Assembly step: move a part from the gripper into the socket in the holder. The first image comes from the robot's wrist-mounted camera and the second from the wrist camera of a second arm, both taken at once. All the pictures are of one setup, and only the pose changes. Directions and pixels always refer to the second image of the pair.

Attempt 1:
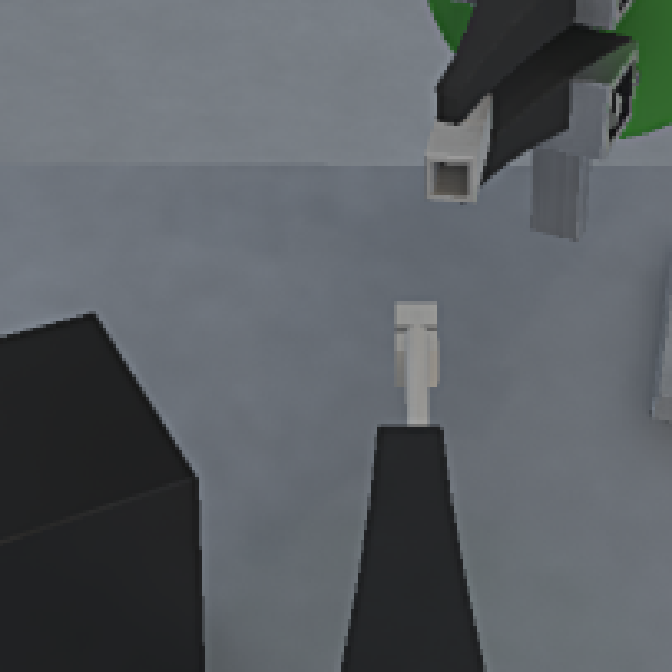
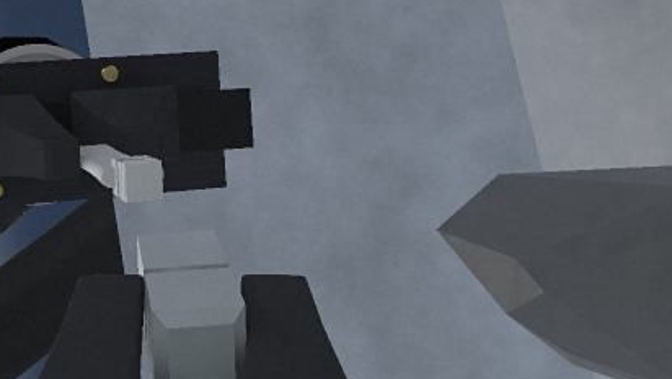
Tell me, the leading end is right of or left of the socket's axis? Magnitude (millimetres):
1 mm left
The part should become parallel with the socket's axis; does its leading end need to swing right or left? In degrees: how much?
8° left
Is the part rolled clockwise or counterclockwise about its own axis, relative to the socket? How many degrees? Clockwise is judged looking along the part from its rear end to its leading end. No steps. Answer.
0°
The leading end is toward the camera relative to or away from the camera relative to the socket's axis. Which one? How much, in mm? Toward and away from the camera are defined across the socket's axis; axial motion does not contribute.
0 mm
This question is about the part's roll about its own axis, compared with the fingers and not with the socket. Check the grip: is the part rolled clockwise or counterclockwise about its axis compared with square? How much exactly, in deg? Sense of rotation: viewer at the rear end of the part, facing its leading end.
0°
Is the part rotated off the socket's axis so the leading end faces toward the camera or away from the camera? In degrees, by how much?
8° toward
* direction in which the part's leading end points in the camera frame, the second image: [0.21, -0.10, -0.97]

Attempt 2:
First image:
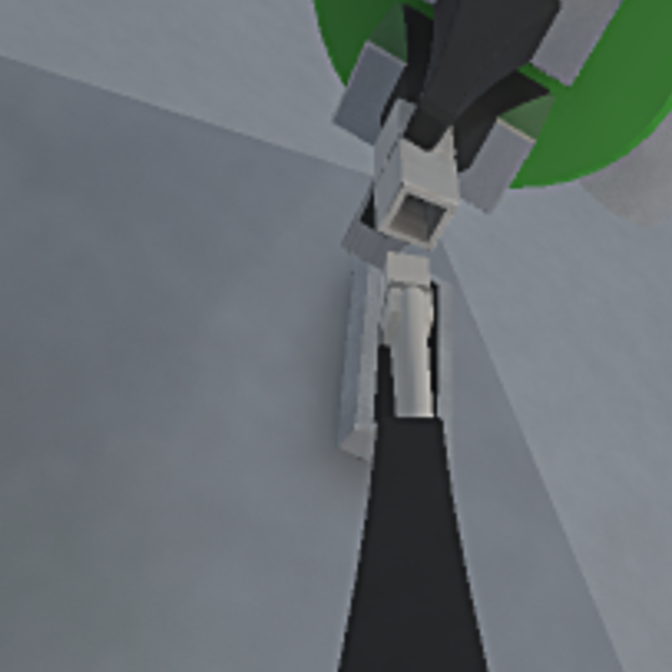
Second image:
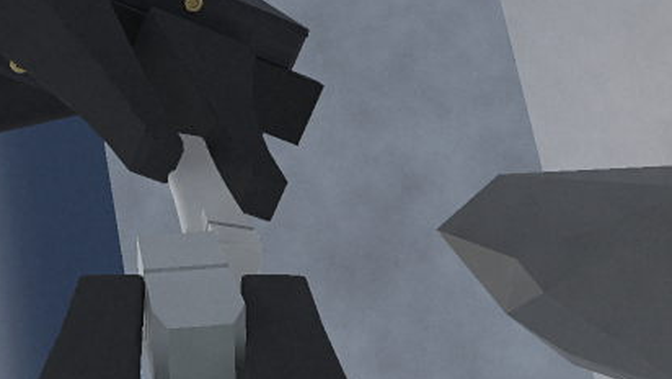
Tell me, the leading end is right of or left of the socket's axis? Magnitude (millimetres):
6 mm right
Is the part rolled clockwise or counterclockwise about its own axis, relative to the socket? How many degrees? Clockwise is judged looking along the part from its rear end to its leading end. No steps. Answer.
13° counterclockwise
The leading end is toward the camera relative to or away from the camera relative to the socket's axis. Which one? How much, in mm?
3 mm away
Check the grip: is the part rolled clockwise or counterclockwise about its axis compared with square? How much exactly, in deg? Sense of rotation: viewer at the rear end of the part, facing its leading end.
12° clockwise
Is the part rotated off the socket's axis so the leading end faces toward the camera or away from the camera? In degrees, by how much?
1° toward
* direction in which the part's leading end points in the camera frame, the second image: [0.11, 0.05, -0.99]
